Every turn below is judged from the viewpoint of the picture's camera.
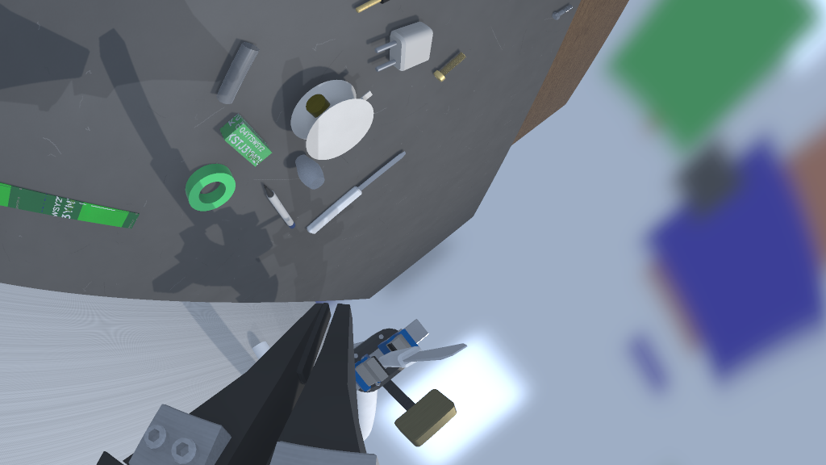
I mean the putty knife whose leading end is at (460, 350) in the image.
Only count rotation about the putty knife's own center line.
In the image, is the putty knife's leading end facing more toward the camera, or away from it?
Toward

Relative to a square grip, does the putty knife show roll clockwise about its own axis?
Yes
